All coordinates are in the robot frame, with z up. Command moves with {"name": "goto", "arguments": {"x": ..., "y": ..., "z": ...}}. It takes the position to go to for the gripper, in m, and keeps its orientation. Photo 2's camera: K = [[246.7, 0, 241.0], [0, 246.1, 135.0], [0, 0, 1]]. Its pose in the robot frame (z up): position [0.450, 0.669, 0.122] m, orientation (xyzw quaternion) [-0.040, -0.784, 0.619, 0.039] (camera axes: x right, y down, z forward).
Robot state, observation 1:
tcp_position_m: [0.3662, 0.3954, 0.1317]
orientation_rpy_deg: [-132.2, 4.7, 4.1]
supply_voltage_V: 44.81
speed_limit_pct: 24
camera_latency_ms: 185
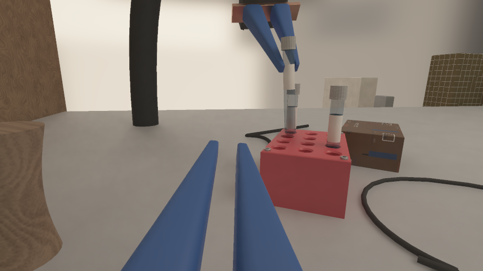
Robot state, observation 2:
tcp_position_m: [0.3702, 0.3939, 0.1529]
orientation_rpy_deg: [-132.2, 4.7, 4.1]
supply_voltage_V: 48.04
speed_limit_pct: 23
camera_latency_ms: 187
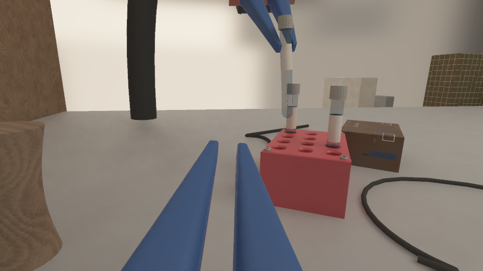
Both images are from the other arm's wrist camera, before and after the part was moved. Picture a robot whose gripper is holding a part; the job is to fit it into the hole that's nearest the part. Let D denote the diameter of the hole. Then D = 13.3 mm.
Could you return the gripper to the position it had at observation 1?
{"name": "goto", "arguments": {"x": 0.3662, "y": 0.3954, "z": 0.1317}}
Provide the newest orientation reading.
[-132.2, 4.7, 4.1]
